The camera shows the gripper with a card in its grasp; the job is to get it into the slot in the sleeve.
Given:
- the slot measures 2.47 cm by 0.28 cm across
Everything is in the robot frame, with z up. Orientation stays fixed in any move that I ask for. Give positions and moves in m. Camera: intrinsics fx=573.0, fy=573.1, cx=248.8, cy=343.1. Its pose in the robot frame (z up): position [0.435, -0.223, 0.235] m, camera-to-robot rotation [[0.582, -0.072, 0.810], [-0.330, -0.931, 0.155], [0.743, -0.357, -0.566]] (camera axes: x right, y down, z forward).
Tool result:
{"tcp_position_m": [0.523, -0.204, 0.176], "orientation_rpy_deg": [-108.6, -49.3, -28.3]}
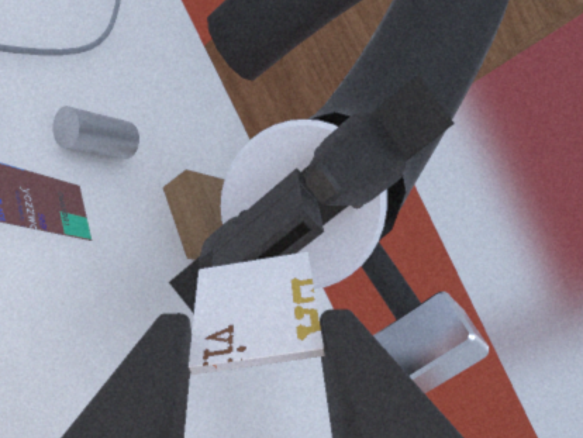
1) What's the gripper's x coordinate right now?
0.523 m
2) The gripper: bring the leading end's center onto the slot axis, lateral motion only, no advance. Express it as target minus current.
[0.003, -0.003, 0.000]
